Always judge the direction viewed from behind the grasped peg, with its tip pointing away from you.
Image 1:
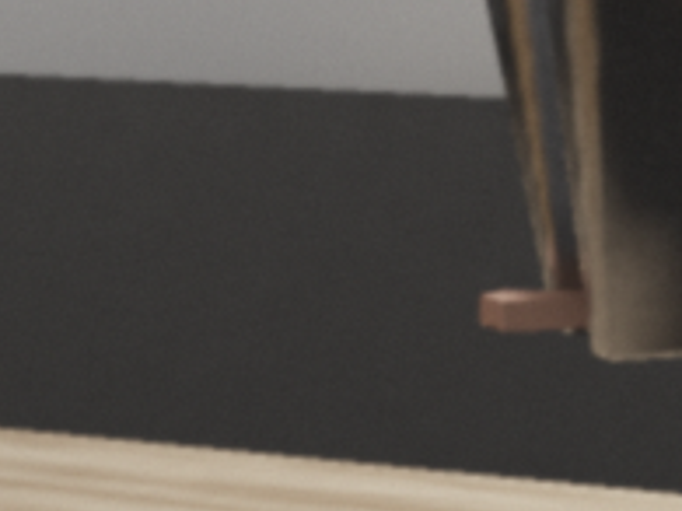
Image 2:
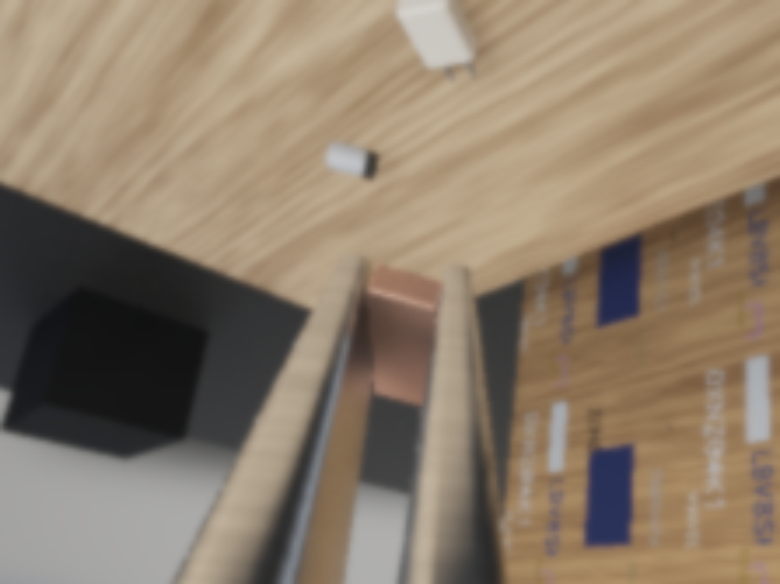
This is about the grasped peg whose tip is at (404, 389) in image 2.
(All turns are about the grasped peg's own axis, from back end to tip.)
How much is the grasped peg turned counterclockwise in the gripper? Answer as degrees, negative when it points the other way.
-9
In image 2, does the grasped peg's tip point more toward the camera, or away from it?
away
